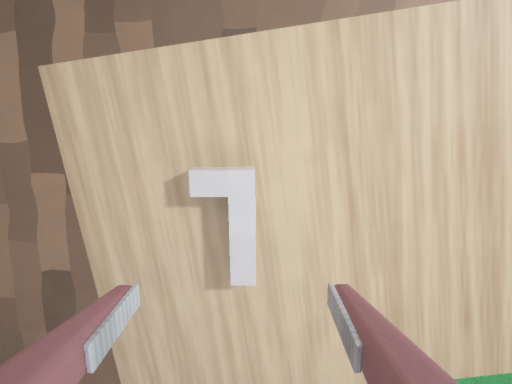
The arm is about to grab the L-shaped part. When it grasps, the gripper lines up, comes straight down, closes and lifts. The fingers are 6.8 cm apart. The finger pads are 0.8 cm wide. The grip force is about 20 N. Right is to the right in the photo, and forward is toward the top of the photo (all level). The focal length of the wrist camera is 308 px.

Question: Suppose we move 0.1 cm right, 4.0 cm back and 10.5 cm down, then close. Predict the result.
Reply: It's held firmly, and lifts cleanly.
